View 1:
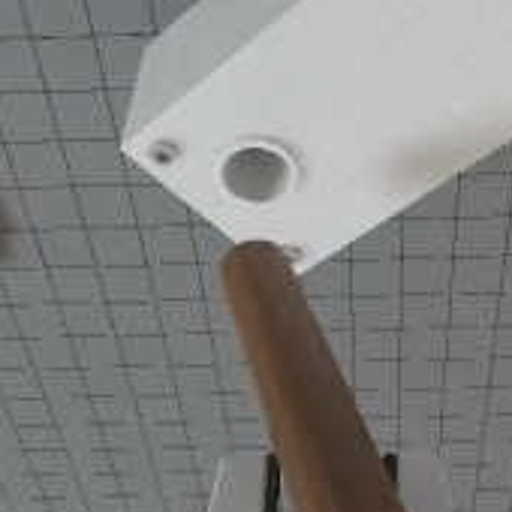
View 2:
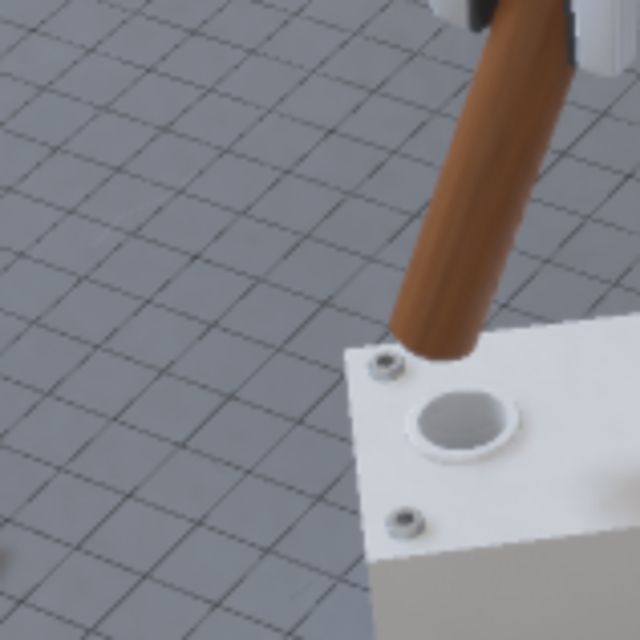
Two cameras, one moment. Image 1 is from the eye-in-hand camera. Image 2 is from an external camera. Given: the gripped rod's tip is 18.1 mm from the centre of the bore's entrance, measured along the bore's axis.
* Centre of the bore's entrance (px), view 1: (256, 175)
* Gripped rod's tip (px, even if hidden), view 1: (253, 267)
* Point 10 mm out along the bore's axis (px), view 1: (253, 211)
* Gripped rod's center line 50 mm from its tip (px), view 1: (323, 448)
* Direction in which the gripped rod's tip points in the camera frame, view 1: [-0.25, -0.49, 0.84]
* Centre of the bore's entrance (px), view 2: (463, 419)
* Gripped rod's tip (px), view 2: (430, 340)
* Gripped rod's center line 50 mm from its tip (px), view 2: (540, 29)
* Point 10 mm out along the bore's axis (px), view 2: (457, 363)
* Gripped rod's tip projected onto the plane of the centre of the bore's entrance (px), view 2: (440, 443)
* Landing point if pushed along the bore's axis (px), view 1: (259, 199)
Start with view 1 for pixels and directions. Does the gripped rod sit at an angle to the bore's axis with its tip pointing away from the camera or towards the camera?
Away
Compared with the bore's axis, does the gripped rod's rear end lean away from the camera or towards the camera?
Towards
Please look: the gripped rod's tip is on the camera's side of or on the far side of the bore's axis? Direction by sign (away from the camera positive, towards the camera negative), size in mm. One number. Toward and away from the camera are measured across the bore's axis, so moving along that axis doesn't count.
5
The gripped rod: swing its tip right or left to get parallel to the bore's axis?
Right
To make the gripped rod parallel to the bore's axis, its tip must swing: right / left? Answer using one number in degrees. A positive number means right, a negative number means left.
12
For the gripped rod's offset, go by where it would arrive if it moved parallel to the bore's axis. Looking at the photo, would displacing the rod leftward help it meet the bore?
Yes
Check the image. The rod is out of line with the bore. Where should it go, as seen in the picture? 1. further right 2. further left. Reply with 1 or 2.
2
